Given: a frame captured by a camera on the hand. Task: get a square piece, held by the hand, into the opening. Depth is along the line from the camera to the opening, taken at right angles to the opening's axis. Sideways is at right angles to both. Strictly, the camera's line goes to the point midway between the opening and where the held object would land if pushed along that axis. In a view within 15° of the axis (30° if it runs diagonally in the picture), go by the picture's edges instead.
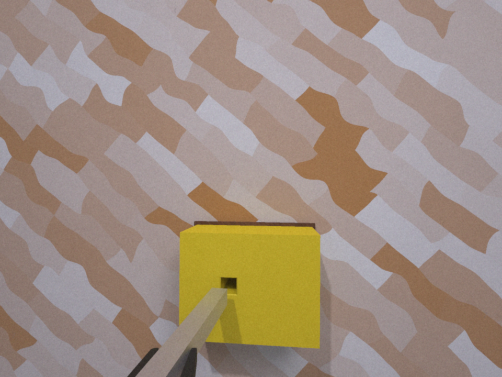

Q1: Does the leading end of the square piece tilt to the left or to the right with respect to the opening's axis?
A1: right
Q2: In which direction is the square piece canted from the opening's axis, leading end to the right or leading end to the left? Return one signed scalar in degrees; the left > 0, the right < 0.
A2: -4
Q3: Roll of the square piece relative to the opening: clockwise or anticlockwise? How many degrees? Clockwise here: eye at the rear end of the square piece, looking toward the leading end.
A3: 0°
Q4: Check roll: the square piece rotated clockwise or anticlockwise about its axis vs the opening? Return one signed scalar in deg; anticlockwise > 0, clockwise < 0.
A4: 0
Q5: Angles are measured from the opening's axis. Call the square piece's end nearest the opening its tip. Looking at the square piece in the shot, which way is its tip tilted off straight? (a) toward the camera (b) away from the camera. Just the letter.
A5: a
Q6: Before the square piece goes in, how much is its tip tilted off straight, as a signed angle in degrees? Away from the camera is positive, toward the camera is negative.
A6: -2°
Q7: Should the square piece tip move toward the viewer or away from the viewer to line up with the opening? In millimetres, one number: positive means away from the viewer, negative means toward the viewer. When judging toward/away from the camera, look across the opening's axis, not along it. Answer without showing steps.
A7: -4.3
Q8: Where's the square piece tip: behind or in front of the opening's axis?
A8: behind
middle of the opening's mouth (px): (228, 286)
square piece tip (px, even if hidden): (219, 295)
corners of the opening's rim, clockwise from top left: (220, 277), (236, 278), (236, 294), (220, 294)
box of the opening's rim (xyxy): [220, 277, 236, 294]
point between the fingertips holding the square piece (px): (175, 352)
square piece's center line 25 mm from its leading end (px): (205, 316)
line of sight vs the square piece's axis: 27°
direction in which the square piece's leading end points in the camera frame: [0.17, 0.00, 0.99]
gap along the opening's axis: 7.7 mm
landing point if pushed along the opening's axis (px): (222, 290)
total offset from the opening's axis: 4.8 mm
